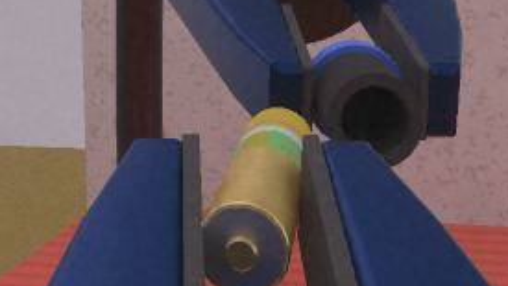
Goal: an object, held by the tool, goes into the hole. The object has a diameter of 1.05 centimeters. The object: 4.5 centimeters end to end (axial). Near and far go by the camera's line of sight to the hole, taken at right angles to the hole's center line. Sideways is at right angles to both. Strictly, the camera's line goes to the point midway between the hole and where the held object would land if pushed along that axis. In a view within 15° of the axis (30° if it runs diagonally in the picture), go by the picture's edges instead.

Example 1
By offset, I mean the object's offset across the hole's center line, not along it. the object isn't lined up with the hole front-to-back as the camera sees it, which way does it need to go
back, away from the camera
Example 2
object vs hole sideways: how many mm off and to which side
16 mm, left
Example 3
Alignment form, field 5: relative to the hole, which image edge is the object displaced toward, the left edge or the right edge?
Left edge
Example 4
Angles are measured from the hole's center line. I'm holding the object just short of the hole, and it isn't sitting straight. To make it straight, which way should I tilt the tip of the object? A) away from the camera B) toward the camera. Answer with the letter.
B
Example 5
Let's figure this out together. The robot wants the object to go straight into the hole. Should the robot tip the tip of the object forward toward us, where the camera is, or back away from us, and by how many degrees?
Forward toward us, 6 degrees.
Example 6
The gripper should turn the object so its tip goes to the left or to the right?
So the tip goes to the left.
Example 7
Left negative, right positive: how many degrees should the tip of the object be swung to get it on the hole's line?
-9°
